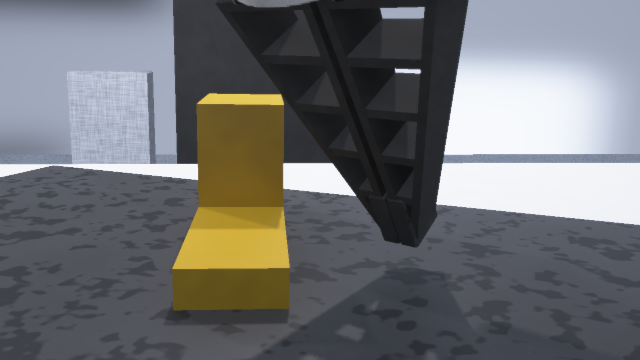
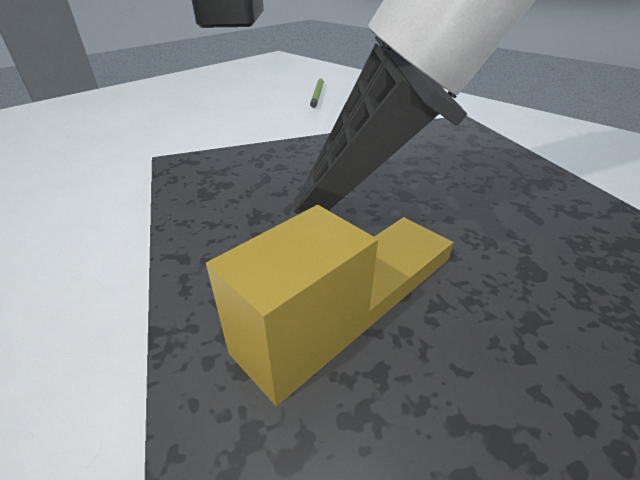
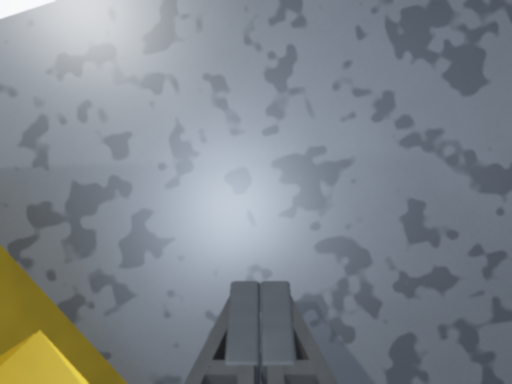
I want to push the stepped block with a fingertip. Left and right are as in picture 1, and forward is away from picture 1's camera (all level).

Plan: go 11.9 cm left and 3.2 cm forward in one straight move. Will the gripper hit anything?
Yes.
